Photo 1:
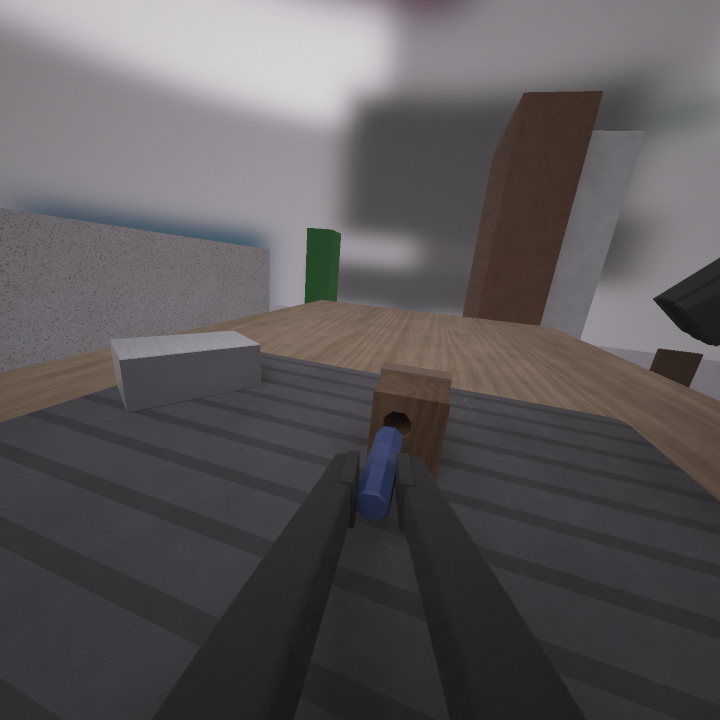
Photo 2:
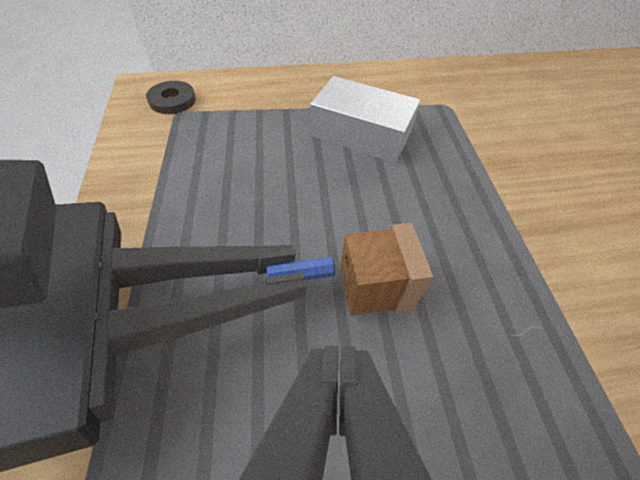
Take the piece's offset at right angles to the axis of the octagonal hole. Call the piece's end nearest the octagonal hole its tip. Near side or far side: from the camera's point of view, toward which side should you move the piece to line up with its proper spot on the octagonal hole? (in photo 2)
Near side
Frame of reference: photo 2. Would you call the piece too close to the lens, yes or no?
No
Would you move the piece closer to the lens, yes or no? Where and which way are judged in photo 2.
Yes
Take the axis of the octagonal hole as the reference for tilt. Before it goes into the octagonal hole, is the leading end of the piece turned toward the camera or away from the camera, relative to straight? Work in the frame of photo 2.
toward
